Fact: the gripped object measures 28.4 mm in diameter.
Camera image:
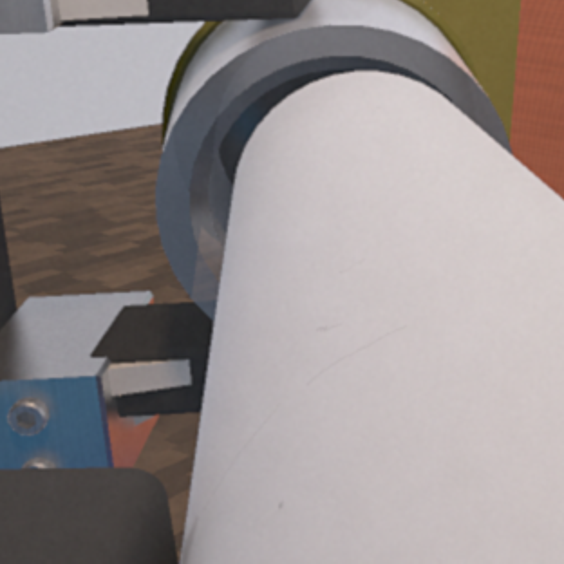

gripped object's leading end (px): (365, 197)
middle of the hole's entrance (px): (342, 197)
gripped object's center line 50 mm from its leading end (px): (421, 342)
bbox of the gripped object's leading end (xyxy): [233, 71, 490, 321]
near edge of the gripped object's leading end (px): (337, 74)
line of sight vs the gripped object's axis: 13°
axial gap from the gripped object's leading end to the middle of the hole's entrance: 4.3 mm
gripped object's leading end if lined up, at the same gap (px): (345, 210)
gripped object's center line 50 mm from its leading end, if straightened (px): (424, 429)
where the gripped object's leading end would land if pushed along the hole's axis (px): (362, 185)
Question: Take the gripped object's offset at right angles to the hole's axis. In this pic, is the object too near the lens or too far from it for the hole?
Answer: Too near
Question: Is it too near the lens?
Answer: Yes
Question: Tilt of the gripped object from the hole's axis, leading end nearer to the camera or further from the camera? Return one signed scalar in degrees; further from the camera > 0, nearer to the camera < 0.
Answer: 7
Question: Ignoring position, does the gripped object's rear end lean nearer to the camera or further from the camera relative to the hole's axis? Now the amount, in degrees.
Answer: nearer, 7°
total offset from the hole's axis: 2.7 mm
